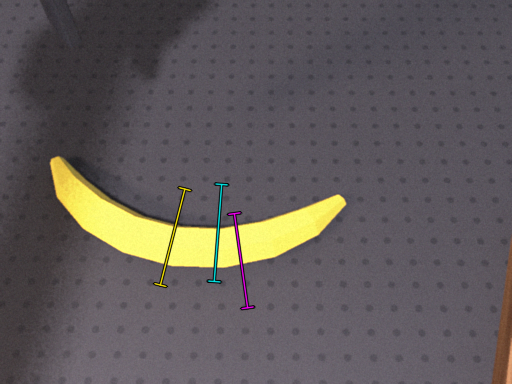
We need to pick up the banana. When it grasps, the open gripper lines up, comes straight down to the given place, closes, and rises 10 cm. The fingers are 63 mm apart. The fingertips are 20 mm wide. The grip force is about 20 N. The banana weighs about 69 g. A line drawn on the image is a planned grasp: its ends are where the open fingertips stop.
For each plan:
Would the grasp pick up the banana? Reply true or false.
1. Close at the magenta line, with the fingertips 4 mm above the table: true
